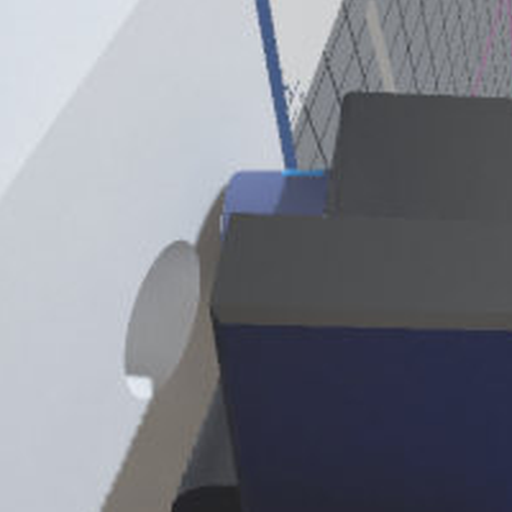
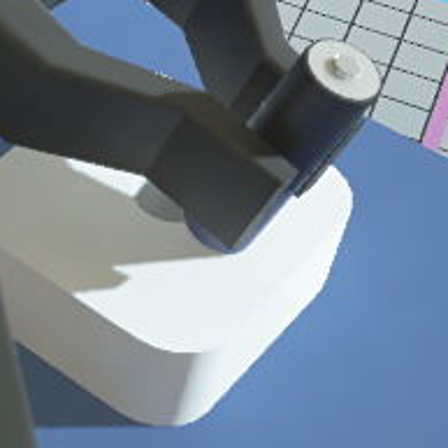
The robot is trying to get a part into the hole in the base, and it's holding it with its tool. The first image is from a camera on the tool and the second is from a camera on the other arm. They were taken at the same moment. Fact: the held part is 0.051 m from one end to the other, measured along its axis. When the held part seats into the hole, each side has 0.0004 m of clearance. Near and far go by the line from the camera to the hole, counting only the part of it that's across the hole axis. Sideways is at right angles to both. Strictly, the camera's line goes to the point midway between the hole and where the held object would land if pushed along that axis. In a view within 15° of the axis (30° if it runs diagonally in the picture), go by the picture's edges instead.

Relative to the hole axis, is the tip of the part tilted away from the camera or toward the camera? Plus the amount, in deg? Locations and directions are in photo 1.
Toward, 8°
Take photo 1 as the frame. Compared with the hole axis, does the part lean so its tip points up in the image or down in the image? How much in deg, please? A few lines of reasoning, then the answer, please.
Tip at (234, 241)
10 mm back along its center line: (334, 239)
If it were straight, that would be at (329, 261)
The difference has a component of 23.1 px up in the image
At about 9.94 px/mm, that's 23.1 / 9.94 = 2.3 mm
Its back end leans asin(2.3 / 10) = 13° that way, so its tip points down in the image
So: Down, 13°
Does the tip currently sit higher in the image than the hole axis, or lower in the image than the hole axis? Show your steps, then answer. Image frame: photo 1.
Tip at (234, 241), hole at (164, 318)
Gap along the axis ≈ 1.9 mm
Pushed straight in, it lands at (217, 237)
Its miss has a component of 90.0 px up in the image
Scale that way ≈ 10.36 px/mm
Offset = 90.0 / 10.36 = 8.7 mm
So: Higher
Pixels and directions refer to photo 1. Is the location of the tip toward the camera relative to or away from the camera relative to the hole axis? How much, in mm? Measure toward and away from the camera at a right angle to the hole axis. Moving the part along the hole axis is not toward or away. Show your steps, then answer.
Photo 1: tip at (234, 241), hole at (164, 318)
Photo 2: tip at (217, 223), hole at (170, 195)
Let g be the gap along the axis, d the offset away from photo 1's camera, and s the offset downward in photo 1
s ≈ -8.7 mm
In photo 1 it looks 4.6 mm out along the axis: 0.93 g + 0.38 d + 0.01 s = 4.6
In photo 2 it looks -2.9 mm out along the axis: 0.73 g - 0.68 d - 0.12 s = -2.9
Solving: g = 1.9 mm, d = 7.8 mm
So: Away, 7.8 mm
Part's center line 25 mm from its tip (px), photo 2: (276, 151)
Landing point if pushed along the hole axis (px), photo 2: (215, 230)
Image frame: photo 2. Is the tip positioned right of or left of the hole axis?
Right
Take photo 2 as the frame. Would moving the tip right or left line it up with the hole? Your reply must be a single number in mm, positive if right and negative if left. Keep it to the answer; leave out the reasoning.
-10.1
